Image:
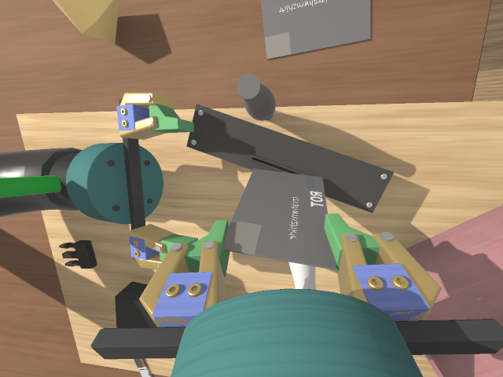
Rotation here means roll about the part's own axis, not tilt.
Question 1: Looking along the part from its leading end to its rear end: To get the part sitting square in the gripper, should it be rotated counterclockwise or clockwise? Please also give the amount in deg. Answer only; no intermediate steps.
Clockwise, 8°
